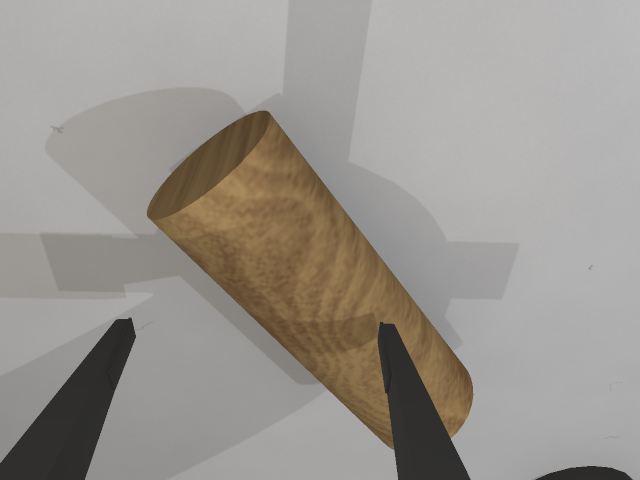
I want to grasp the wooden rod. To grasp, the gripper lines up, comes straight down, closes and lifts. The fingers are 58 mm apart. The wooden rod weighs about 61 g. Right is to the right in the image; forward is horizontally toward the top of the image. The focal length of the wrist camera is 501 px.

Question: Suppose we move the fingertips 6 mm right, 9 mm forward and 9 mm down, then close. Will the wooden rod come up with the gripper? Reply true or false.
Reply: false
